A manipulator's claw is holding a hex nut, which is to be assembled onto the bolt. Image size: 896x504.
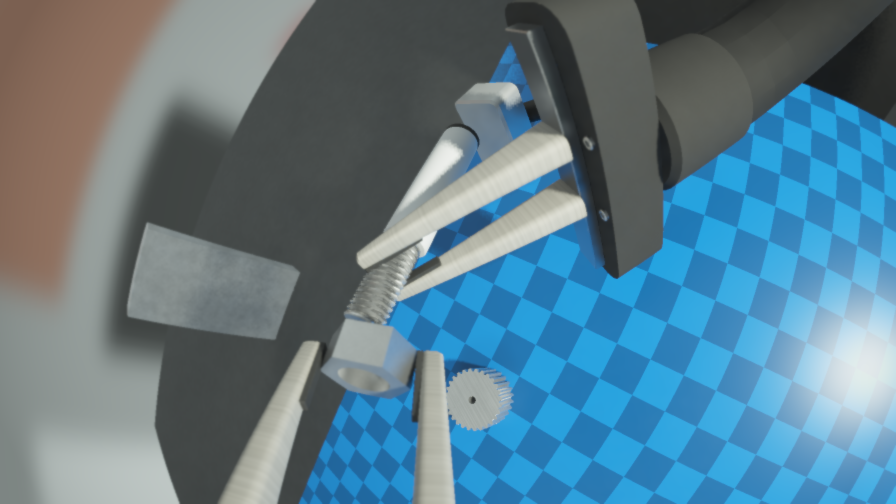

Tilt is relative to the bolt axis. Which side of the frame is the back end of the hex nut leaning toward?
Right
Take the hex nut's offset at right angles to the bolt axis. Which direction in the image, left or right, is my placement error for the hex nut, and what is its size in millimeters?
Right, 6.8 mm
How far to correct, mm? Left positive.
6.8 mm
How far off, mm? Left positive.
-6.8 mm
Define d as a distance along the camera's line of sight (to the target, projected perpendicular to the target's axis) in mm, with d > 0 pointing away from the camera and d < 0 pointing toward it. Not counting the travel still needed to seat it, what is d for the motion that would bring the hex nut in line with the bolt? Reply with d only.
11.8
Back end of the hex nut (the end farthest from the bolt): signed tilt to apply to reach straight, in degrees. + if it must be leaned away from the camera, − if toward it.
16°
